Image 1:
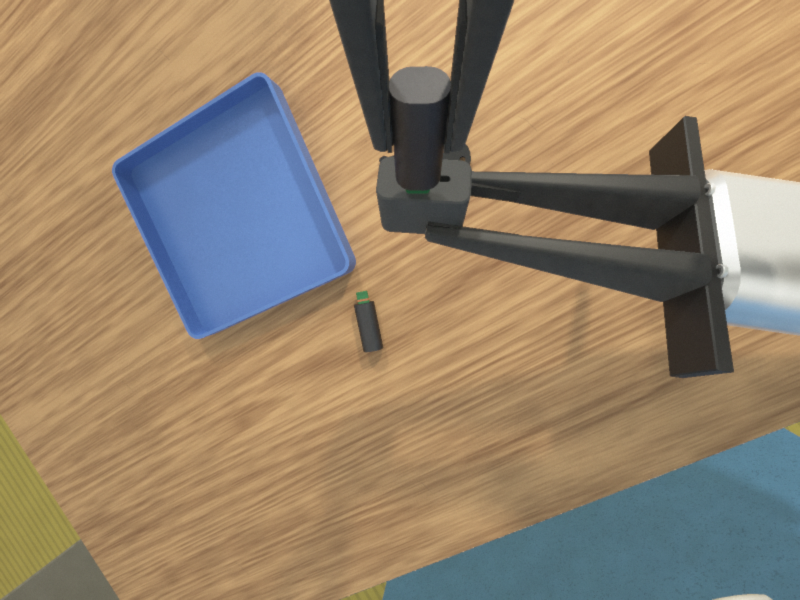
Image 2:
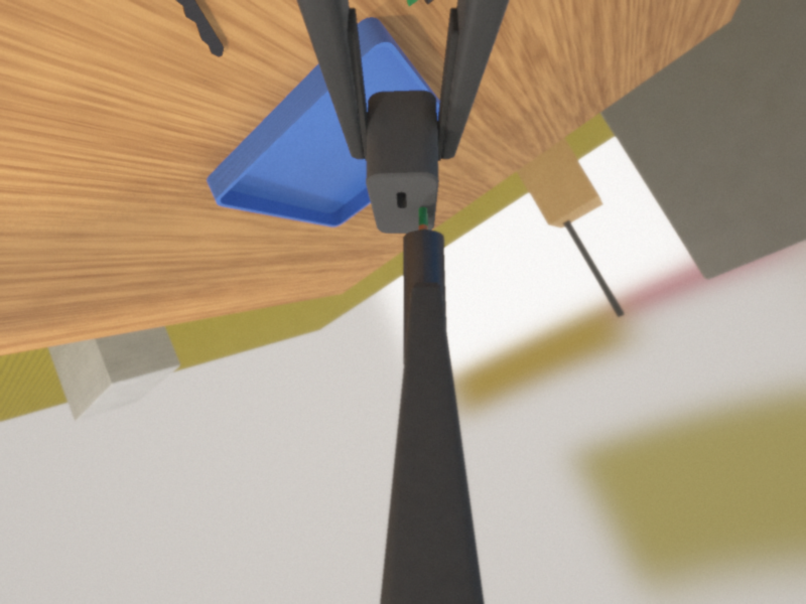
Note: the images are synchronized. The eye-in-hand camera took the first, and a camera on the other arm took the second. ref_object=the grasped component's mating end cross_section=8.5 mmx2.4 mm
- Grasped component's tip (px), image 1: [417, 190]
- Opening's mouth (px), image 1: [438, 178]
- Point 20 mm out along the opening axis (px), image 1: [442, 136]
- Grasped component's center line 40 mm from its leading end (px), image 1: [419, 93]
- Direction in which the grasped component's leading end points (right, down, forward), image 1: [0.04, 0.30, 0.95]
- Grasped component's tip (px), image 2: [423, 213]
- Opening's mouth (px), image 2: [401, 200]
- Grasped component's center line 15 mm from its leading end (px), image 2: [424, 263]
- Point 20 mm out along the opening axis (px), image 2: [401, 271]
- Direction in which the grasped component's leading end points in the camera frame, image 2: [0.00, -0.97, 0.24]
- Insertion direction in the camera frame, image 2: [0.00, -0.97, 0.24]
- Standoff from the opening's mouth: 0.5 mm
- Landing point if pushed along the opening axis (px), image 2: [423, 212]
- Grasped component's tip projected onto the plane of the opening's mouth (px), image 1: [417, 191]
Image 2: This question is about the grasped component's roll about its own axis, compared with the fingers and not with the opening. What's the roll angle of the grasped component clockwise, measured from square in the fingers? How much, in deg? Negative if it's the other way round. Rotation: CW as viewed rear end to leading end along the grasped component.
0.0
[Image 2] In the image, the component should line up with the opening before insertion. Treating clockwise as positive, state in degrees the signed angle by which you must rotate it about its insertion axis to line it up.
+3.6°
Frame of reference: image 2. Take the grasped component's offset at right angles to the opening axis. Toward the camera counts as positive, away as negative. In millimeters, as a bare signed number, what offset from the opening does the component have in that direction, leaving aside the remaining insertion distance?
-6.7
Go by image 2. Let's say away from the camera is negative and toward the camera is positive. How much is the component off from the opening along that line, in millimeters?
-6.7 mm
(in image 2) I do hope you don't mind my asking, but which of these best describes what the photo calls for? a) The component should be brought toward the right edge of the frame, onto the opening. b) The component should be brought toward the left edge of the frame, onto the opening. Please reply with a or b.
b
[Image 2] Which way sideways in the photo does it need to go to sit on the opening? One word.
left
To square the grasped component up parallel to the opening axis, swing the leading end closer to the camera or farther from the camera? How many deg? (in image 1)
0.0 deg
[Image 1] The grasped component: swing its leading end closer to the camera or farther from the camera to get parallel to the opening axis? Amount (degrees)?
0.0 deg
